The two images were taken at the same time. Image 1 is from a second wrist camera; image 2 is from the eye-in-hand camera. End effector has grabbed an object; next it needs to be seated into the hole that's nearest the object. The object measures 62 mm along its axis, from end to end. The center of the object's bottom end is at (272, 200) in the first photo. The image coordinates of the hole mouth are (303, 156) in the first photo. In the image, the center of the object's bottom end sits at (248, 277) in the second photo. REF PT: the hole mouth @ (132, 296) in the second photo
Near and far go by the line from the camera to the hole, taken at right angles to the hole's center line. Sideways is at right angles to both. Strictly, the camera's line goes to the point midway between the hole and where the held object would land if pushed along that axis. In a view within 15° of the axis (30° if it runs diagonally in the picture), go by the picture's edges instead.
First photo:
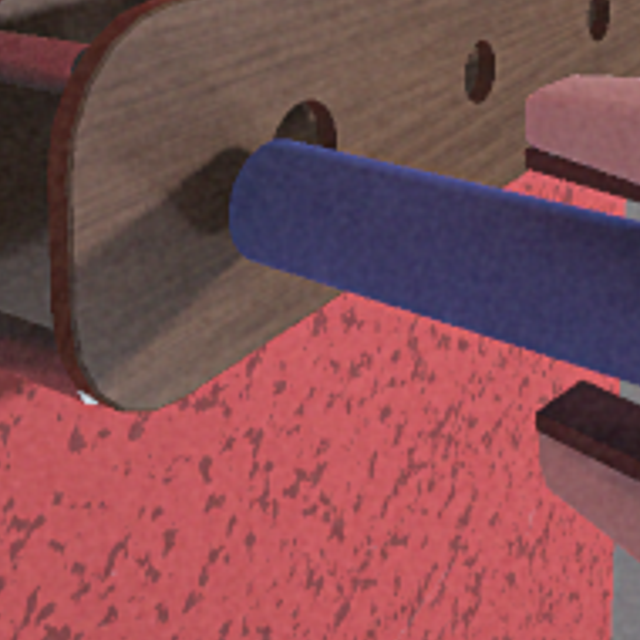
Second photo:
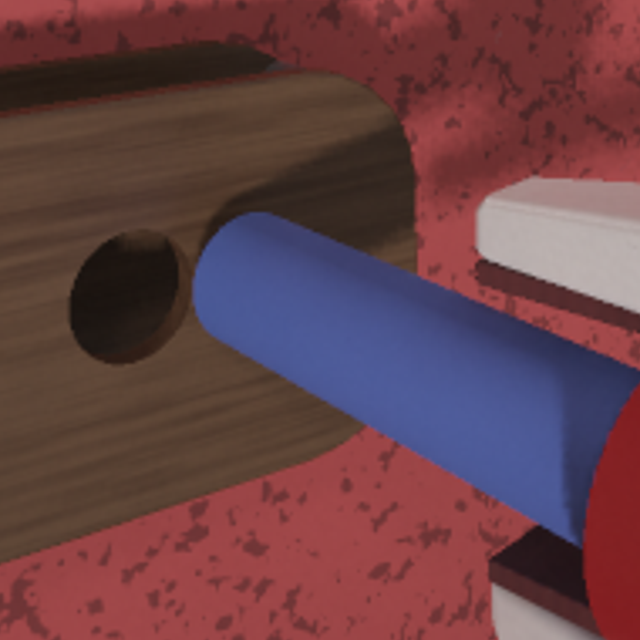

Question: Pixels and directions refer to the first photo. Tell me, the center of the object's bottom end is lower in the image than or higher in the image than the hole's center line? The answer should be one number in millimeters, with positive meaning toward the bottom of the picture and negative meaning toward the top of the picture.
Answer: 5.1
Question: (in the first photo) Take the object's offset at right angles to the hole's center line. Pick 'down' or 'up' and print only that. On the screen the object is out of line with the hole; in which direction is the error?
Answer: down
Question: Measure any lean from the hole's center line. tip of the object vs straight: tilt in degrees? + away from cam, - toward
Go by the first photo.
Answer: +5°
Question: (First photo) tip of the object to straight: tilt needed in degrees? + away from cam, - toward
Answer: -5°
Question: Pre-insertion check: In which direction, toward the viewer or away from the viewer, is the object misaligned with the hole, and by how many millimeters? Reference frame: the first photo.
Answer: Toward the viewer, 9.1 mm
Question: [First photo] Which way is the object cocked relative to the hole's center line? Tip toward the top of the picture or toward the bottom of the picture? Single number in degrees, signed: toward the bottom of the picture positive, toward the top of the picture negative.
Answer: -1
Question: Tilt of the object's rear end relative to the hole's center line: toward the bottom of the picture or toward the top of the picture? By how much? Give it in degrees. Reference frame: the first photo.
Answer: Down, 1°
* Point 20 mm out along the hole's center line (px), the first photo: (451, 186)
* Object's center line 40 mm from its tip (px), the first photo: (602, 290)
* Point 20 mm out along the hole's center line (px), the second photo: (231, 367)
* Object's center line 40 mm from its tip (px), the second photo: (548, 425)
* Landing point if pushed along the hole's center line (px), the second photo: (228, 265)
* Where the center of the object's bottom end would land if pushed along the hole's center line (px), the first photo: (243, 193)
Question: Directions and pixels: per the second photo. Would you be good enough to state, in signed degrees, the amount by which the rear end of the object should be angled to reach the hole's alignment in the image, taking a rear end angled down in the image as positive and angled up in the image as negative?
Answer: +3°
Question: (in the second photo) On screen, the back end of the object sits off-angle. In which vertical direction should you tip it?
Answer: Down
